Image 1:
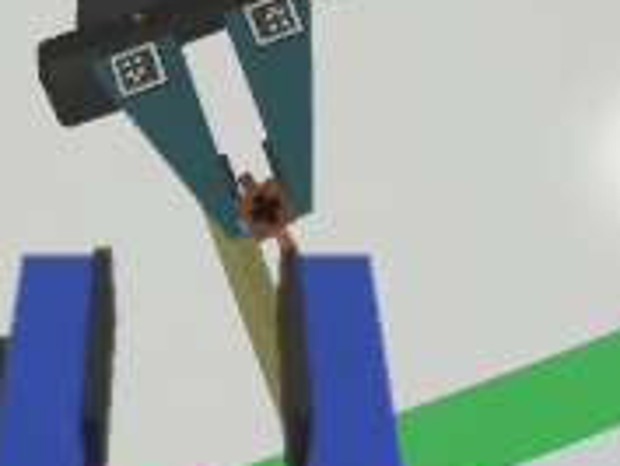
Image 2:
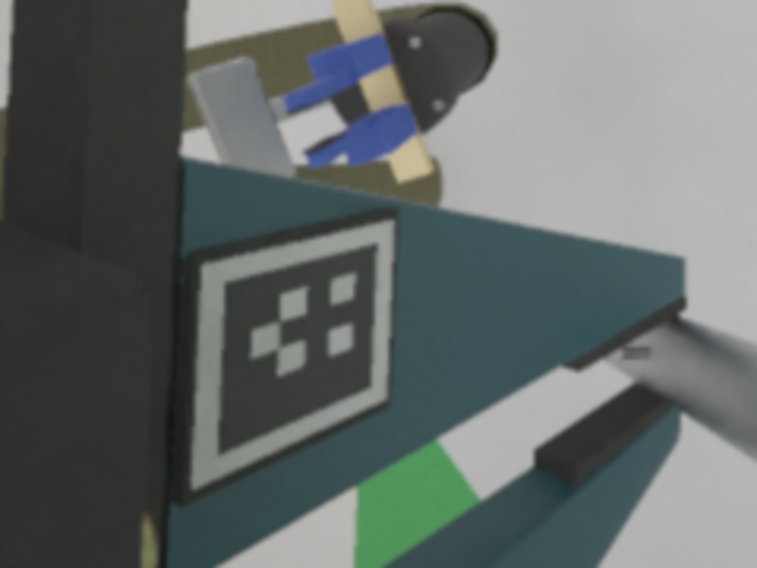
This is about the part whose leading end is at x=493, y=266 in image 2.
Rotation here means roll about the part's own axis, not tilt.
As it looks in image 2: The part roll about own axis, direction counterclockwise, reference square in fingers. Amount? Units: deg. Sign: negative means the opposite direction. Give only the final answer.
-12.7
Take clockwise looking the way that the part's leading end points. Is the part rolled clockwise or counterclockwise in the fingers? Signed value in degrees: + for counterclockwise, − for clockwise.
-12.7
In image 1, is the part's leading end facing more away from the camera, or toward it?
toward
